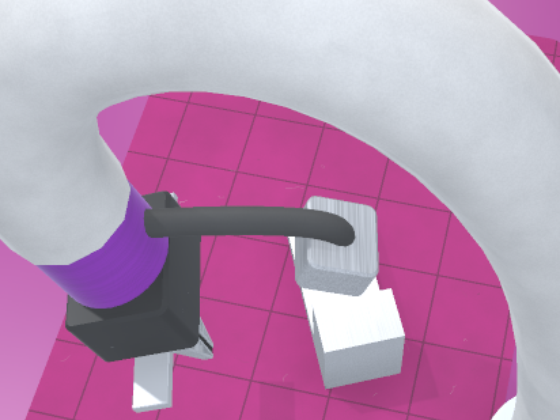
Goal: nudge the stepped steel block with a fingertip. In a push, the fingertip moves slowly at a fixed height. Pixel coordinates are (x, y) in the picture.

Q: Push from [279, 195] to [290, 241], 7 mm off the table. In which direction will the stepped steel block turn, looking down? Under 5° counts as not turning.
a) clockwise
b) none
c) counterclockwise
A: b
